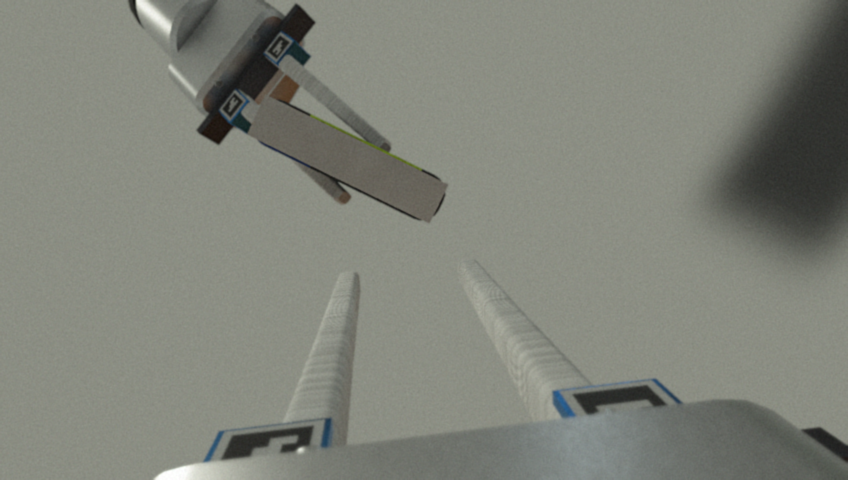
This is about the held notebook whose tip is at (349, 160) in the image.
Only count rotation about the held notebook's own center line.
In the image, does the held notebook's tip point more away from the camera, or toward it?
Toward
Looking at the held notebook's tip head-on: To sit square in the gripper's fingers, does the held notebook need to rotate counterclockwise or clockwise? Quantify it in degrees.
Clockwise, 13.8°
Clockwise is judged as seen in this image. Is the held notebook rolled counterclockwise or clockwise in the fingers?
Counterclockwise
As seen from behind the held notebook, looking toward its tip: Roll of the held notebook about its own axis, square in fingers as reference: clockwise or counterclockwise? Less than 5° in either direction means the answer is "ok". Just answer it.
Clockwise
